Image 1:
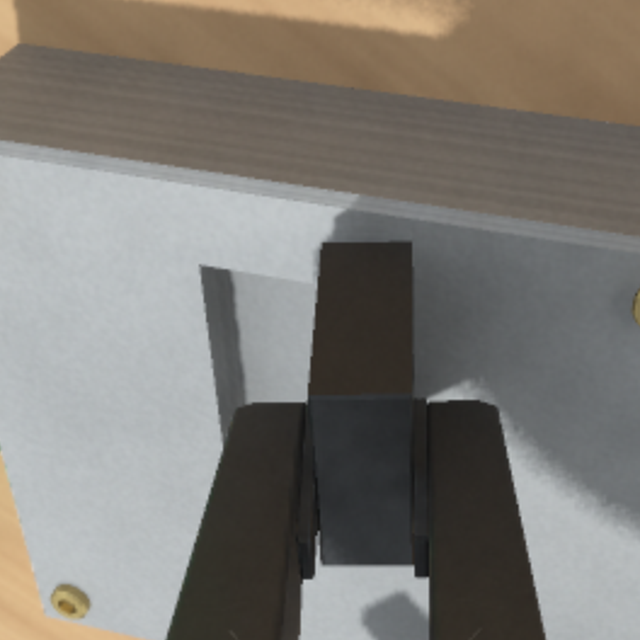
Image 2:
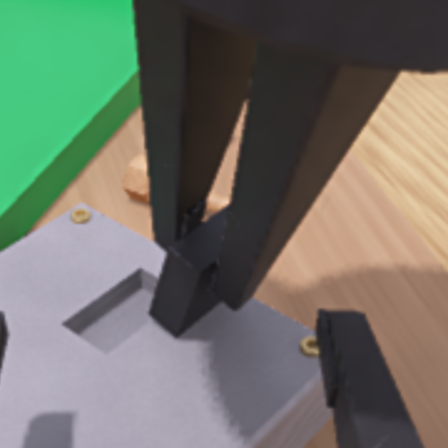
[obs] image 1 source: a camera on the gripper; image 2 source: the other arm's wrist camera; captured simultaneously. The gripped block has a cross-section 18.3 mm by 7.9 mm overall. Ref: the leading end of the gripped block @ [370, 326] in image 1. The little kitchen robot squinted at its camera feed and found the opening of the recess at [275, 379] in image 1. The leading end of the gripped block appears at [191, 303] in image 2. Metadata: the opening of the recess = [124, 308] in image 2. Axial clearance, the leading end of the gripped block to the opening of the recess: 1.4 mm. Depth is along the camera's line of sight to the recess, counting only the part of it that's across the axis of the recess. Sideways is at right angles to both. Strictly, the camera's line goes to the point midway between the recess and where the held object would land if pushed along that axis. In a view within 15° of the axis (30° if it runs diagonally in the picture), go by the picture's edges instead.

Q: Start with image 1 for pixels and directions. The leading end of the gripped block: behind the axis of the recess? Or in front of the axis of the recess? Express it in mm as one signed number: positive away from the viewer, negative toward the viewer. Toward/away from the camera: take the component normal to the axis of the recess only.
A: -13
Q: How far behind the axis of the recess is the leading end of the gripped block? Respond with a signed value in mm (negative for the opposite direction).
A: -13
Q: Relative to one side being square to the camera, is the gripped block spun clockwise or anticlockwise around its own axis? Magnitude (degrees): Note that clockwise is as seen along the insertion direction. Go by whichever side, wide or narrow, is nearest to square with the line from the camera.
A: anticlockwise, 4 degrees
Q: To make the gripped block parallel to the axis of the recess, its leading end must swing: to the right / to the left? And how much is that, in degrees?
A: right, 16 degrees
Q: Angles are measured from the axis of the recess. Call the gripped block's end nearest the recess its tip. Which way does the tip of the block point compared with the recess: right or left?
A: Left
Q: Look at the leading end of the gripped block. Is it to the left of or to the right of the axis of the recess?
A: right
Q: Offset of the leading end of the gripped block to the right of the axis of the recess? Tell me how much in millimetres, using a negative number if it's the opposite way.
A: 5
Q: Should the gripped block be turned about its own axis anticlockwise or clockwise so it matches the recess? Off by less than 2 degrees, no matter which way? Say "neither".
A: neither
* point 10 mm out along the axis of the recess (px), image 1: [236, 440]
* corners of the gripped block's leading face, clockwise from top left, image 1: [321, 240], [412, 240], [414, 405], [332, 405]
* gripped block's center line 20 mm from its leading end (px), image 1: [364, 470]
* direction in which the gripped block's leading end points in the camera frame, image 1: [-0.01, -0.67, 0.74]
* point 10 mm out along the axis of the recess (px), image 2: [121, 272]
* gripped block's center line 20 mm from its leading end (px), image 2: [214, 242]
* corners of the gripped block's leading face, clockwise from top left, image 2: [147, 314], [205, 269], [232, 293], [175, 340]
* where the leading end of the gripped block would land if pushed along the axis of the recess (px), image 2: [191, 308]
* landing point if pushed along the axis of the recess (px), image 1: [374, 318]
